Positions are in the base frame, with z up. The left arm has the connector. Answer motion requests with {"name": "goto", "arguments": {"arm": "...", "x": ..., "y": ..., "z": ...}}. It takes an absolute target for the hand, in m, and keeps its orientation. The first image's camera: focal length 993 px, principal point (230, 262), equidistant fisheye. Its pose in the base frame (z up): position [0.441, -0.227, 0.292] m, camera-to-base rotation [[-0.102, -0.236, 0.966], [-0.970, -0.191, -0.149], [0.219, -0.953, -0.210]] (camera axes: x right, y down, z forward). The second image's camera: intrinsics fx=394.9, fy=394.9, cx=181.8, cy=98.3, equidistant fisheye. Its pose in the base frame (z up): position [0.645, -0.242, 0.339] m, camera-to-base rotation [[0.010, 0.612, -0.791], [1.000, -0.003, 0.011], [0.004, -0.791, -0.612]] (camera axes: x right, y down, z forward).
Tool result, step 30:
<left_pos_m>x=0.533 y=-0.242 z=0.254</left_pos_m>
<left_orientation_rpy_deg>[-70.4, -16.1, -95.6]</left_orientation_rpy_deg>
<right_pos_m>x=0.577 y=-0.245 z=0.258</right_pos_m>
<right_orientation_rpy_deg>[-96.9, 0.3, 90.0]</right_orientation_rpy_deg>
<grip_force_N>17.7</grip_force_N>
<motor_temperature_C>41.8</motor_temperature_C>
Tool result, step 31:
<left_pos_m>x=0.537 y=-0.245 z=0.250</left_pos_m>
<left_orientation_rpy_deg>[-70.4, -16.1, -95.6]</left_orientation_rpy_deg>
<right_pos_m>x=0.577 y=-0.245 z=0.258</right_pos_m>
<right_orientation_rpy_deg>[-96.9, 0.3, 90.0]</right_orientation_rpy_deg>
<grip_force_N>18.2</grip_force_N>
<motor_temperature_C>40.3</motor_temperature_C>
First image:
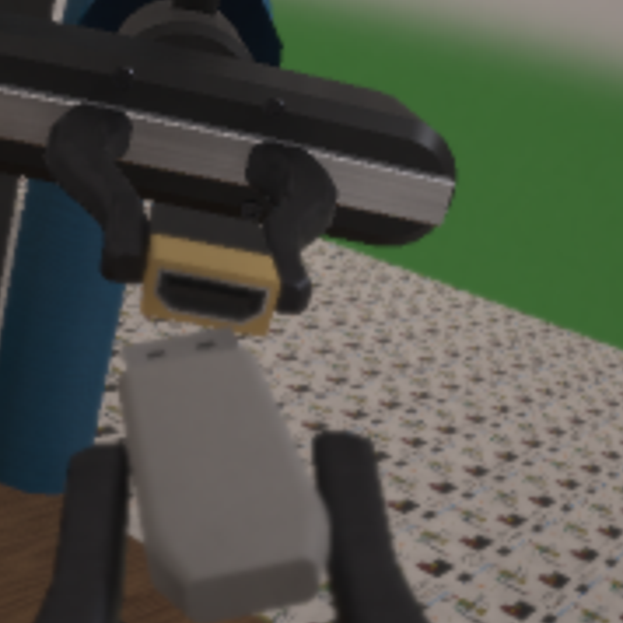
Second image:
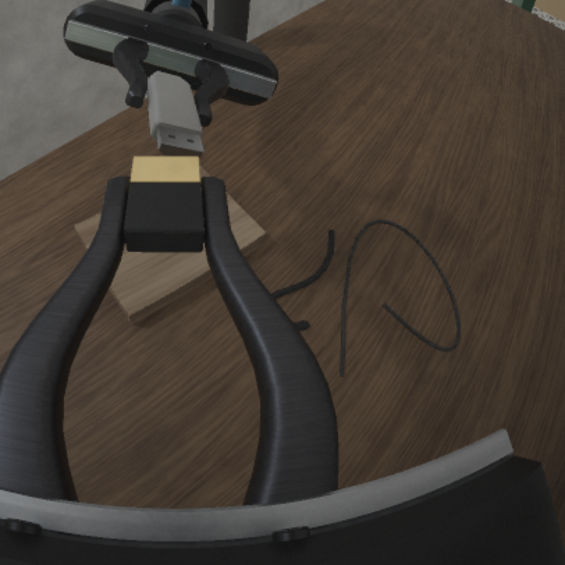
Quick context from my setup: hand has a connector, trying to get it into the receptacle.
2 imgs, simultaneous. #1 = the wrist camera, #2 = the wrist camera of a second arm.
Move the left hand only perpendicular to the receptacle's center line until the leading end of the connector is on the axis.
{"name": "goto", "arguments": {"arm": "left", "x": 0.537, "y": -0.249, "z": 0.253}}
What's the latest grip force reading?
18.2 N
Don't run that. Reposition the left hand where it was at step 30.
{"name": "goto", "arguments": {"arm": "left", "x": 0.533, "y": -0.242, "z": 0.254}}
